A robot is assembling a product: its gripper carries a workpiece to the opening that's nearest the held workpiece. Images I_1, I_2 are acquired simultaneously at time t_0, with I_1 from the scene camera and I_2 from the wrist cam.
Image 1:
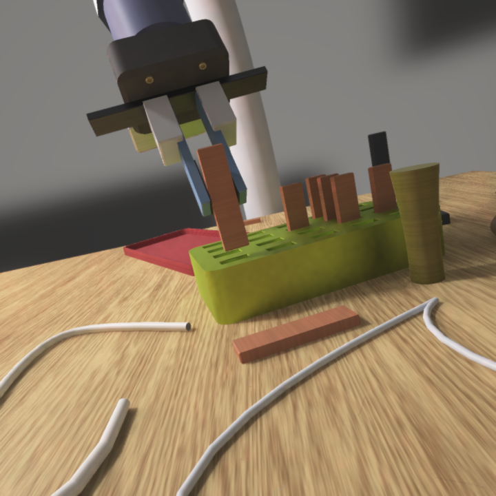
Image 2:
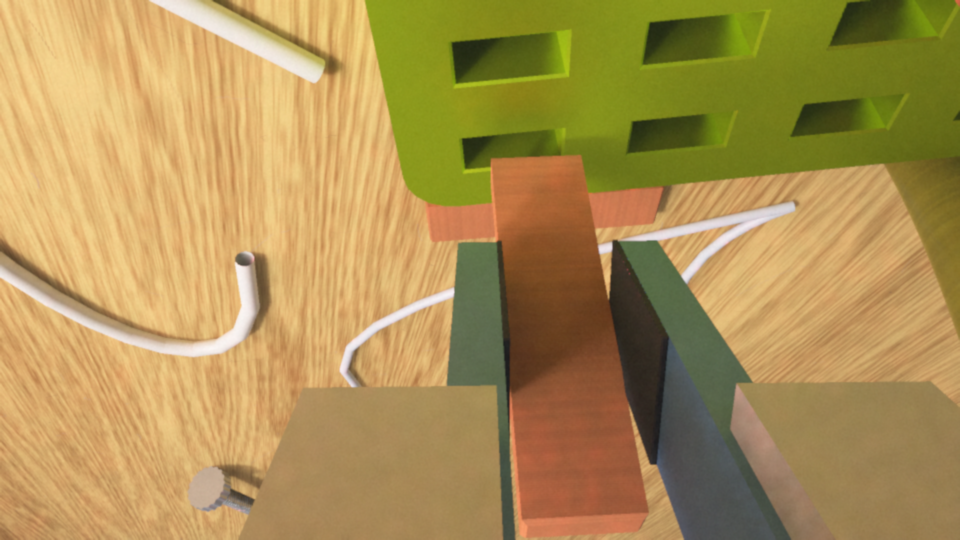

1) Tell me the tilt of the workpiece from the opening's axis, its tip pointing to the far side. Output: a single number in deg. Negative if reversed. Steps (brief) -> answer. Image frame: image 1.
If it were straight, the workpiece would be seen about 78° from end-on
It's seen about 81° from end-on
Its tail end leans 81 - 78 = 3° to the far side, so its tip points to the near side
Answer: -3
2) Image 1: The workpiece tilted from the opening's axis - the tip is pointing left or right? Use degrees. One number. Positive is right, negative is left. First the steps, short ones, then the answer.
Tip at (236,248)
50 mm back along its center line: (214,165)
If it were straight, that would be at (217,164)
The difference has a component of 3.5 px left
At about 1.75 px/mm, that's 3.5 / 1.75 = 2.0 mm
Its tail end leans asin(2.0 / 50) = 2° that way, so its tip points right
Answer: 2
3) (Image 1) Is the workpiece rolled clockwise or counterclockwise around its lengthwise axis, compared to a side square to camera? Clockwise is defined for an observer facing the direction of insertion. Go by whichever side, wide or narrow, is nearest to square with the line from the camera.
Counterclockwise
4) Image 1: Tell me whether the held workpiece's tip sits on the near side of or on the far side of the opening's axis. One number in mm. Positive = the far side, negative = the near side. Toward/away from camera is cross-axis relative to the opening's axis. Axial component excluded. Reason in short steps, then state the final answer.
Image 1: tip at (236,248), opening at (234,259)
Image 2: tip at (534,166), opening at (512,151)
Let g be the gap along the axis, d the offset away from image 1's camera, and s the offset to the right in image 1
s ≈ 2.7 mm
In image 1 it looks 6.1 mm out along the axis: 0.97 g + 0.23 d = 6.1
In image 2 it looks 3.0 mm out along the axis: 0.74 g - 0.65 d + 0.19 s = 3.0
Solving: g = 5.7 mm, d = 2.6 mm
Answer: 2.6
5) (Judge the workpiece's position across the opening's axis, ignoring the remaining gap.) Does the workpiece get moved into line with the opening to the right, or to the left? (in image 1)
left
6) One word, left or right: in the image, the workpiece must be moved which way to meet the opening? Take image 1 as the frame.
left
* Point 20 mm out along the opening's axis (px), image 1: (227,226)
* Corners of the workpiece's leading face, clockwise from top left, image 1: (225,250), (247,244), (248,245), (226,251)
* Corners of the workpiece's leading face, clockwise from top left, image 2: (494,158), (576,155), (573,173), (494,176)
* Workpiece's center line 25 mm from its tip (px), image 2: (550,286)
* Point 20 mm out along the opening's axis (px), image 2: (526,243)
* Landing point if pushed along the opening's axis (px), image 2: (530,141)
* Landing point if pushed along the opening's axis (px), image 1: (239,257)
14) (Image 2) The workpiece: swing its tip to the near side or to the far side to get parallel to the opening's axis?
Near side
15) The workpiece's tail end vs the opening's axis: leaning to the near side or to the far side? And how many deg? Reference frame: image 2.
3° to the near side
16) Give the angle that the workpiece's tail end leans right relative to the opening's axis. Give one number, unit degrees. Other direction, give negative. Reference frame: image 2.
-1
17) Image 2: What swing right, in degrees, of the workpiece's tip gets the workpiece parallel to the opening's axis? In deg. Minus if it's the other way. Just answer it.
-1
